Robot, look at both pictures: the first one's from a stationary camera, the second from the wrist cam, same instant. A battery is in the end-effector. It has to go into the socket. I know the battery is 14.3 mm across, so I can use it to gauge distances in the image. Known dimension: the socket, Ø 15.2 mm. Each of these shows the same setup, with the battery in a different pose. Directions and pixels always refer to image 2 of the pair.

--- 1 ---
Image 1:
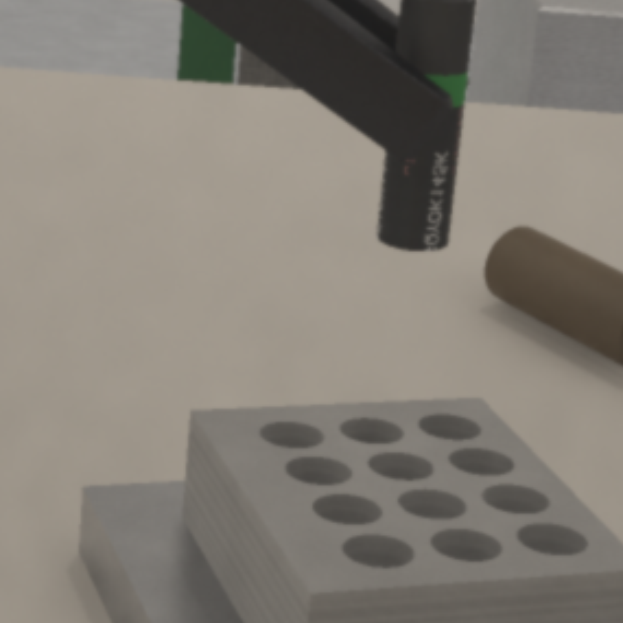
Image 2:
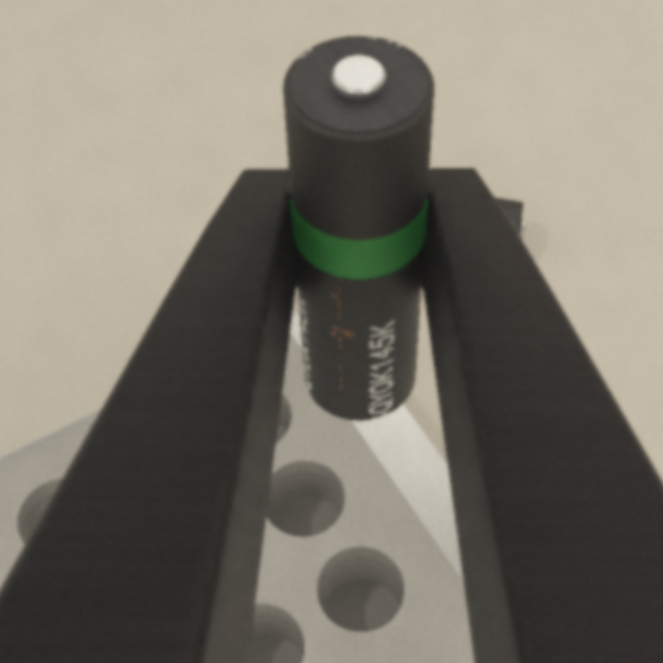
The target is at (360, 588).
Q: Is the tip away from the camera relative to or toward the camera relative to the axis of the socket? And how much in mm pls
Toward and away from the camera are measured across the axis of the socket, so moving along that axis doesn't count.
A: 0.0 mm
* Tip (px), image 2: (359, 373)
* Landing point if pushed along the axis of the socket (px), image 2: (360, 588)
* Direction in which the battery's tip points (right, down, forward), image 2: [0.02, 0.65, 0.76]

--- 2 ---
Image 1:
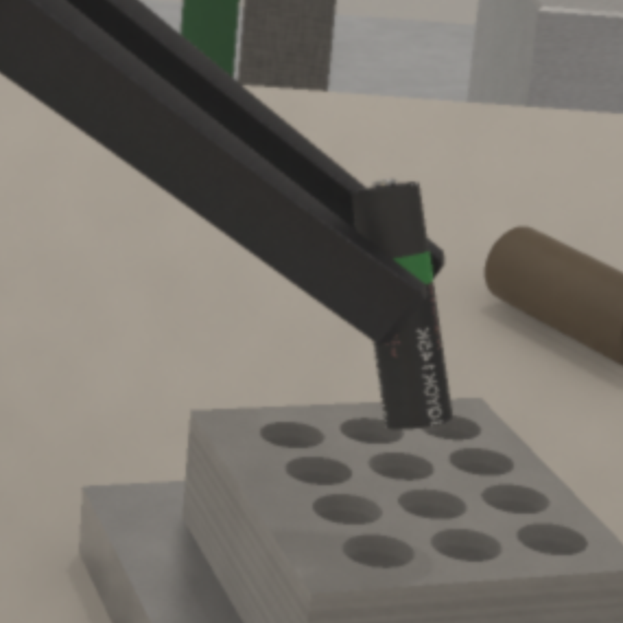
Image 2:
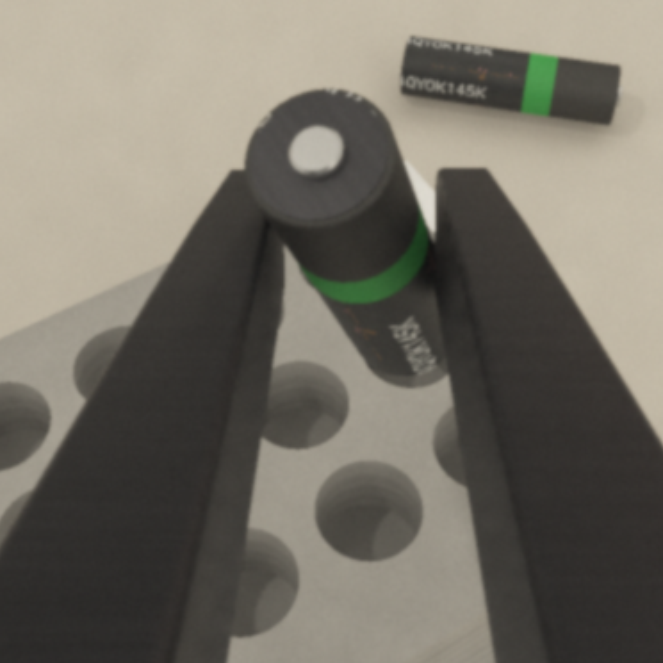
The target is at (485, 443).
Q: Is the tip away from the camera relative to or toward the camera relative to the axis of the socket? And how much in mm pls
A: Away, 2.1 mm
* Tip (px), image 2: (405, 323)
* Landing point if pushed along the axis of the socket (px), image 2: (400, 420)
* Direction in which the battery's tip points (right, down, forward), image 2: [0.21, 0.39, 0.89]

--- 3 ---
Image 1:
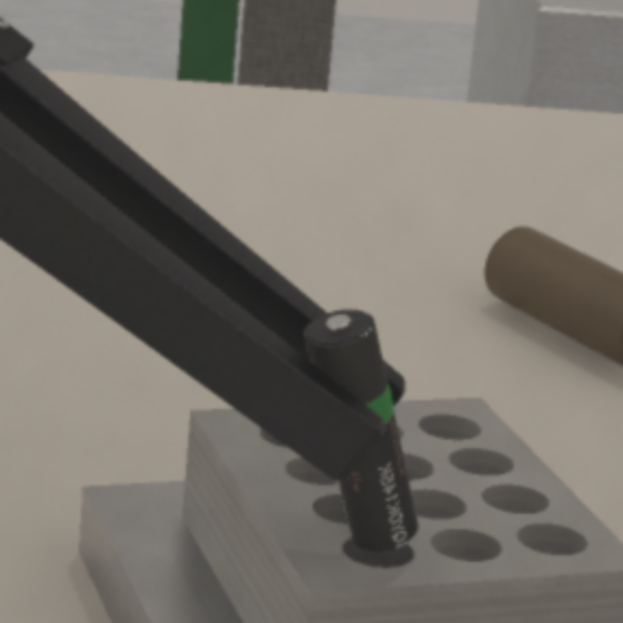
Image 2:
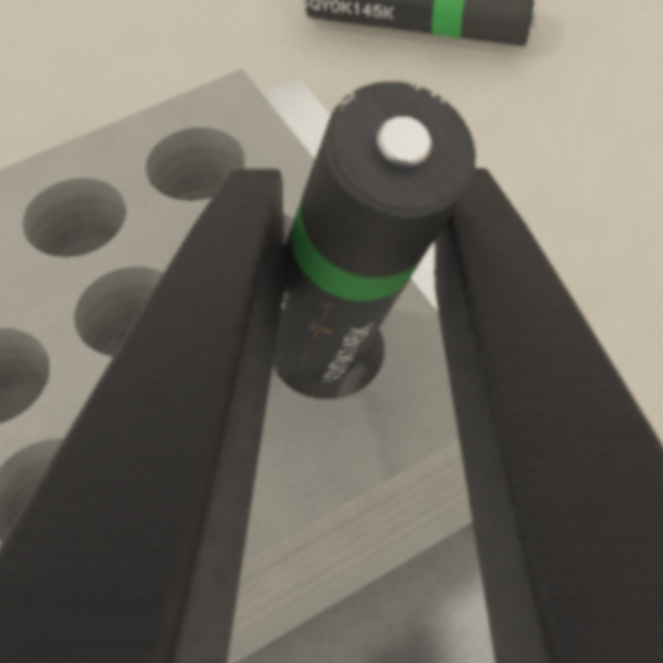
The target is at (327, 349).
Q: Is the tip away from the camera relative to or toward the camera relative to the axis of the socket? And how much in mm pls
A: Away, 0.8 mm
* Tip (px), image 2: (312, 330)
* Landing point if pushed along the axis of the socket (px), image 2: (314, 345)
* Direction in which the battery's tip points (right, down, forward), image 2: [-0.18, 0.43, 0.89]
